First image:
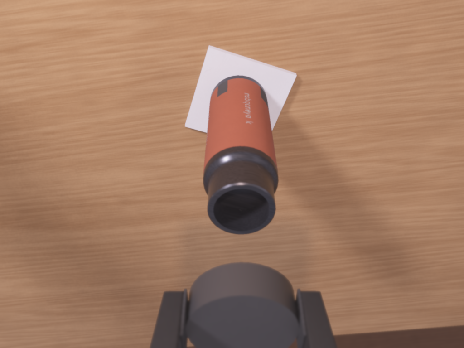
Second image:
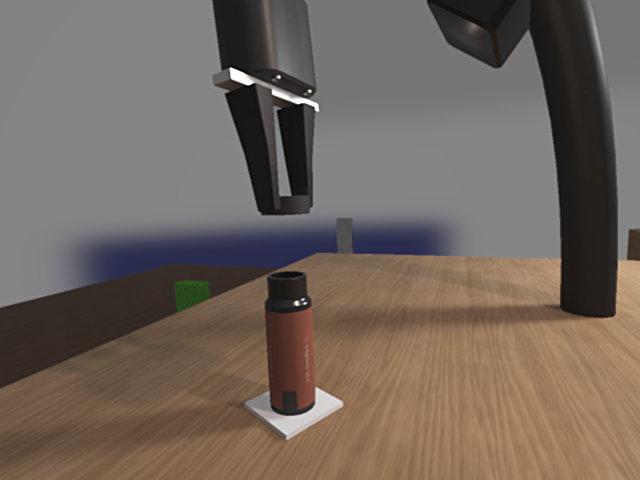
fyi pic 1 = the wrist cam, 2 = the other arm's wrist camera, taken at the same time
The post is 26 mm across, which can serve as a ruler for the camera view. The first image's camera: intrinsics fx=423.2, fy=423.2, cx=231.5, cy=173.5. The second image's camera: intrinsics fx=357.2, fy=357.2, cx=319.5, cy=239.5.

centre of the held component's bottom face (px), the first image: (241, 296)
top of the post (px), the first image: (241, 210)
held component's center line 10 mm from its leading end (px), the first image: (242, 326)
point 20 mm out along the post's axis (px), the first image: (242, 249)
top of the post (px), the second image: (286, 274)
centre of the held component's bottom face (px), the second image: (285, 214)
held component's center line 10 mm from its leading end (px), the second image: (284, 198)
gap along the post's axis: 40 mm
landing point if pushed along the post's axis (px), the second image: (288, 274)
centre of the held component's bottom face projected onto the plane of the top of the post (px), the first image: (239, 208)

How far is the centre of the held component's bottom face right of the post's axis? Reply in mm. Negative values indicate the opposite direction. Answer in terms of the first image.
-1

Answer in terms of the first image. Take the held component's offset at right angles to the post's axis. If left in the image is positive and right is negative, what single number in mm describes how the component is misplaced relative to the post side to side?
+1 mm

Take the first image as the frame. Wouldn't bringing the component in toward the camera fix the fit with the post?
No
